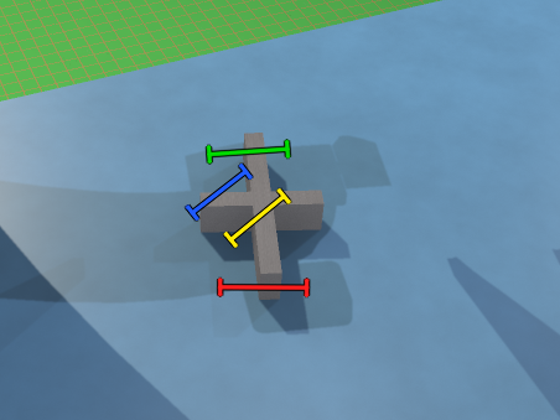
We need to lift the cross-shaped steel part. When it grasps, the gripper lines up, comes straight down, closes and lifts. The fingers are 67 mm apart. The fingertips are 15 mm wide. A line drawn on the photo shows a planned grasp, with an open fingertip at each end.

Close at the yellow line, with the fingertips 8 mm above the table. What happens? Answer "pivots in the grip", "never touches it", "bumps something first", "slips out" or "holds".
holds
